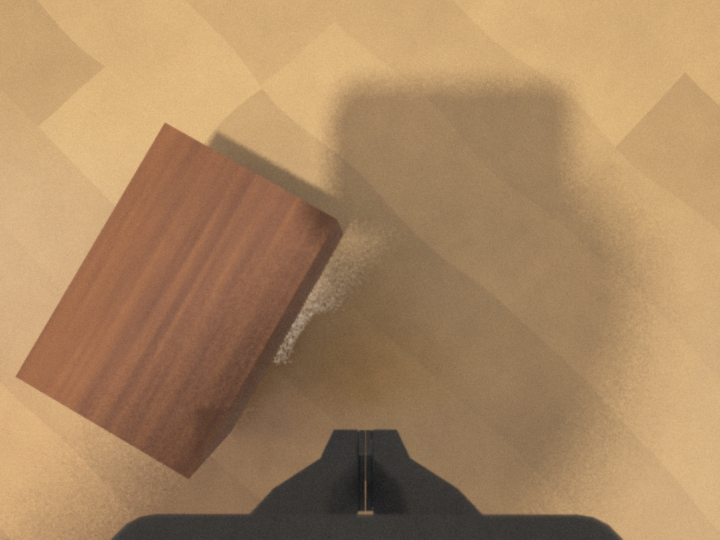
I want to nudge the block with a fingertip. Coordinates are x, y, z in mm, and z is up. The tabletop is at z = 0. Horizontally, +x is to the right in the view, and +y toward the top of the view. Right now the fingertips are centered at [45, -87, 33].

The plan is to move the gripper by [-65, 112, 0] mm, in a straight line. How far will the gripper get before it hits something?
About 37 mm

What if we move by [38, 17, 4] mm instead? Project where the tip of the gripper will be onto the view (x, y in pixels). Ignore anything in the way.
[488, 404]

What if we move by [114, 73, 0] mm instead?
[716, 226]

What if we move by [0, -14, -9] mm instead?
[365, 485]
